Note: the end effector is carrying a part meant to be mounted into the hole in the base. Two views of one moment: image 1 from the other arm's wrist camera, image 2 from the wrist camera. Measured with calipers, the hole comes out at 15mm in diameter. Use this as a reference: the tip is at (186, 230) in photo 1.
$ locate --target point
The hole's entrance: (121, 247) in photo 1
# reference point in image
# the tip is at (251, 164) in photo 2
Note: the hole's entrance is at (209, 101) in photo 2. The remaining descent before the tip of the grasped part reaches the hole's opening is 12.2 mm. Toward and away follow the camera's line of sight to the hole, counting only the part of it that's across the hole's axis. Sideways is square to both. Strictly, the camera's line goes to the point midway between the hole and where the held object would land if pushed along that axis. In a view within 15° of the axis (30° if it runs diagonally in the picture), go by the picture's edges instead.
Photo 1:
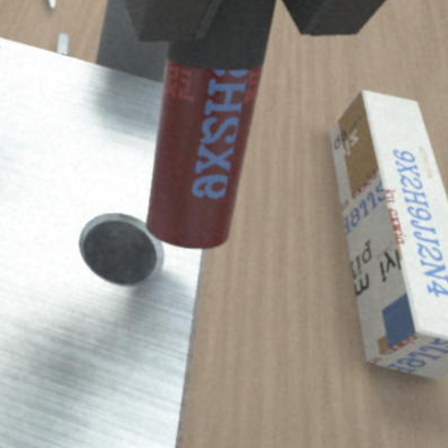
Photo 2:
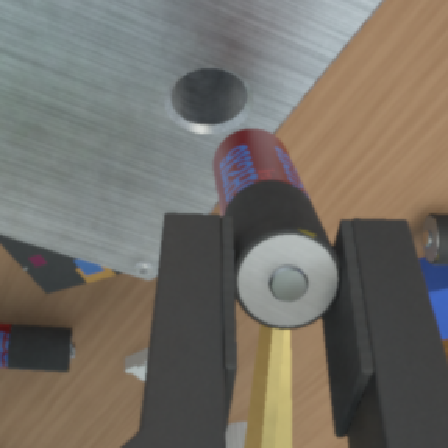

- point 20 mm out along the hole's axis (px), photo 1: (150, 185)
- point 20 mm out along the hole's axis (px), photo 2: (212, 176)
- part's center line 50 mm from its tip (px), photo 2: (287, 281)
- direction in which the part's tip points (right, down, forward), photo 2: [0.01, -0.23, 0.97]
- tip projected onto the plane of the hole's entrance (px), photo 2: (246, 119)
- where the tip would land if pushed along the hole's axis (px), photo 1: (165, 265)
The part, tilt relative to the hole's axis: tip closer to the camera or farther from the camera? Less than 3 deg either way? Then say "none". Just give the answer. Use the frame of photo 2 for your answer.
farther
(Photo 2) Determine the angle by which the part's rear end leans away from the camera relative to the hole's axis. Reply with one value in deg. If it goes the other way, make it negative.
-28
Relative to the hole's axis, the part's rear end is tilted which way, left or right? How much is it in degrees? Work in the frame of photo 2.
right, 3 deg
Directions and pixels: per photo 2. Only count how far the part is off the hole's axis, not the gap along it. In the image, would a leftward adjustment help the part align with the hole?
Yes
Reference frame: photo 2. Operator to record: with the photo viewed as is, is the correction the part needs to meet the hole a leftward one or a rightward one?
Leftward
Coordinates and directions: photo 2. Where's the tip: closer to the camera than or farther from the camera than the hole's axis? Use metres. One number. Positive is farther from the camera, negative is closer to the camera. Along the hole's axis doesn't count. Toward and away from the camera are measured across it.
+0.0055
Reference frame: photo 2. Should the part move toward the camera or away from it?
toward
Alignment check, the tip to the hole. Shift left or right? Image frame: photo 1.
left
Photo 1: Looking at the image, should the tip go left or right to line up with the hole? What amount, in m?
left, 0.0089 m
